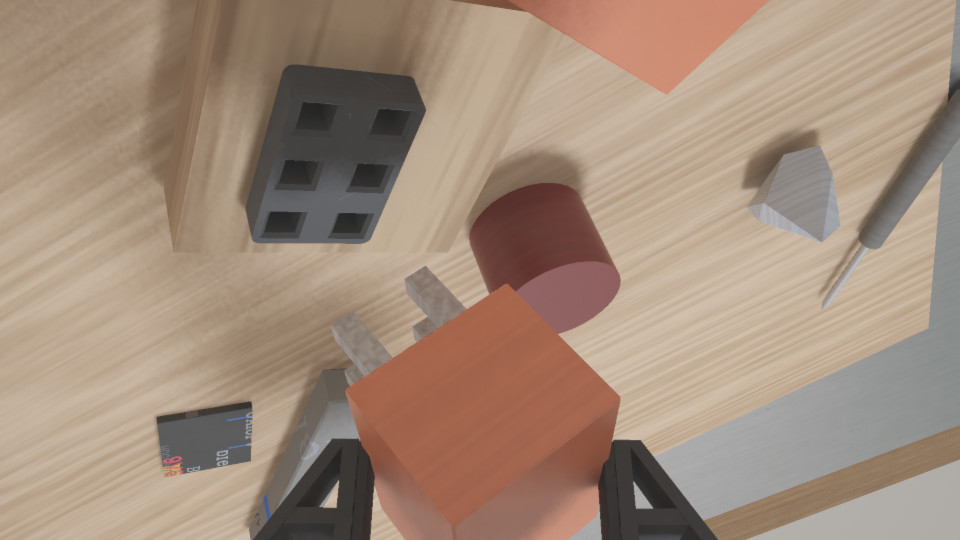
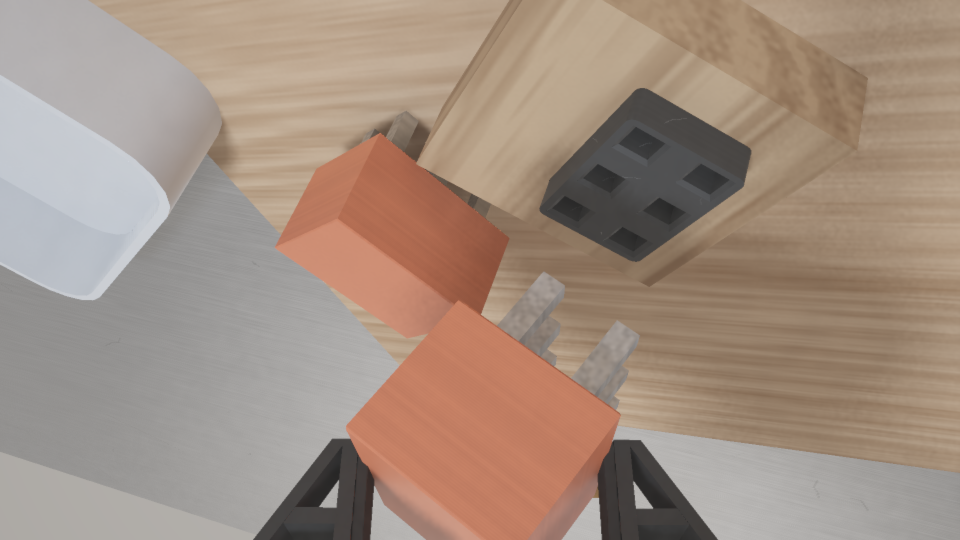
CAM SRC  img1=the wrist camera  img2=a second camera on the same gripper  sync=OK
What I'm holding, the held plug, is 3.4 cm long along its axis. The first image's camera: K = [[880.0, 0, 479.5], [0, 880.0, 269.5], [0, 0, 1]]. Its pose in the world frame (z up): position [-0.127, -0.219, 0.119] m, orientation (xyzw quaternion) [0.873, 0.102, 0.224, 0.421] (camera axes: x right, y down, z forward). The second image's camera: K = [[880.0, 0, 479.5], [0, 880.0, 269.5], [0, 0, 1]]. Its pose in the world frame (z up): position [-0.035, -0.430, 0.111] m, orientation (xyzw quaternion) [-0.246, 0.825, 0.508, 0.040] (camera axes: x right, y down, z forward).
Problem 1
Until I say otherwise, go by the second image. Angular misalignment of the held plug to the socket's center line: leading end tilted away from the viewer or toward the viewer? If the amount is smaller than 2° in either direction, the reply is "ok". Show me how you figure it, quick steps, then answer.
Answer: If it were straight, the held plug would be seen about 64° from end-on
It's seen about 68° from end-on
Its tail end leans 68 - 64 = 4° away from the viewer, so its leading end points toward the viewer
=> toward

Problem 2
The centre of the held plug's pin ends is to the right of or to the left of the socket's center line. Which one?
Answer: left

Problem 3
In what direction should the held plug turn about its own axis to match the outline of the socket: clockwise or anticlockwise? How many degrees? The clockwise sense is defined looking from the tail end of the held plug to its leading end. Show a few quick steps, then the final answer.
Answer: Across its leading end, its midline runs from (540, 315) to (627, 375)
Matched to the socket, that would run from (544, 308) to (621, 380)
So it's rolled about 23° anticlockwise
=> clockwise, 23°

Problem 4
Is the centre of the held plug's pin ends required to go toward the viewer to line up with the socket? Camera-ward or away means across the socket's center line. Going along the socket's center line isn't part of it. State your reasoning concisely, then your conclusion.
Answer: The second image: leading end at (583, 344), socket at (633, 198)
The first image: leading end at (390, 348), socket at (335, 177)
Let g be the gap along the axis, d the offset away from the second image's camera, and s the offset to the right in the second image
s ≈ -0.9 mm
In the second image it looks 22.5 mm out along the axis: 0.81 g + 0.59 d = 22.5
In the first image it looks 26.3 mm out along the axis: 0.75 g - 0.66 d - 0.06 s = 26.3
Solving: g = 31.0 mm, d = -4.5 mm
=> no

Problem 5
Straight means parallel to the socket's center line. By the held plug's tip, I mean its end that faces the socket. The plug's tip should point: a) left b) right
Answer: a
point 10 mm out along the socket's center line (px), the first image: (349, 223)
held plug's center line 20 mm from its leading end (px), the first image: (472, 444)
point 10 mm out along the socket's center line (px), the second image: (619, 246)
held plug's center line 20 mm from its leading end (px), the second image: (499, 449)
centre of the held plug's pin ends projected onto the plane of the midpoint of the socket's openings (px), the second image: (632, 181)
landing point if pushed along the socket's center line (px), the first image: (343, 193)

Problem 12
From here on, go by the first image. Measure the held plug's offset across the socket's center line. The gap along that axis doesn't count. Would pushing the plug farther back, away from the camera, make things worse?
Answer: Yes

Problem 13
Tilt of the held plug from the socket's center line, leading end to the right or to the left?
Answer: left

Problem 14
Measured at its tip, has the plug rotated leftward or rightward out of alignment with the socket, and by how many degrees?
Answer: Leftward, 20°
